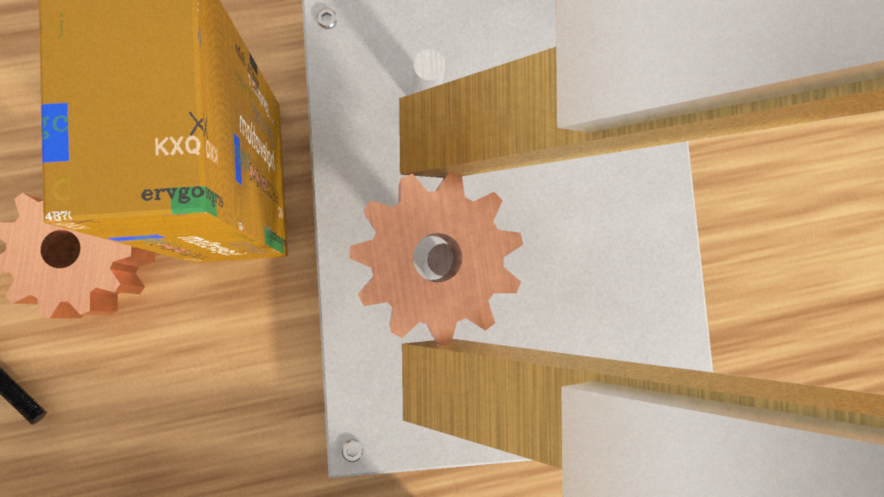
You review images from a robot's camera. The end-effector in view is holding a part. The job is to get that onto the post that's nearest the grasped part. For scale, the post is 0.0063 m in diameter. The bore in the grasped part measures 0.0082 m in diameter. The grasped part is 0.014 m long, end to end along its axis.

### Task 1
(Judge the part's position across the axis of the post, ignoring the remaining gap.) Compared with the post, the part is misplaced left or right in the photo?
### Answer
Left
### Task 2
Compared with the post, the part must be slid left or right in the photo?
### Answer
Right
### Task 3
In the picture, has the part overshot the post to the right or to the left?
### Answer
It has overshot to the left.
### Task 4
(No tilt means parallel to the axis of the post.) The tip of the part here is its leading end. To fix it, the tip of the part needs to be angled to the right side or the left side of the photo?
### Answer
It needs to be angled to the right side.
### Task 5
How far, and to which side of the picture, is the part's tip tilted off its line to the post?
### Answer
2° to the left
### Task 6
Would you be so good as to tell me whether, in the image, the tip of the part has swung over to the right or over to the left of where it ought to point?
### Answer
It has swung 2° over to the left.
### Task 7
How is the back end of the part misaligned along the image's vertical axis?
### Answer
Tilted down
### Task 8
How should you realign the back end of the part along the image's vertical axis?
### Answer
Tilt it up
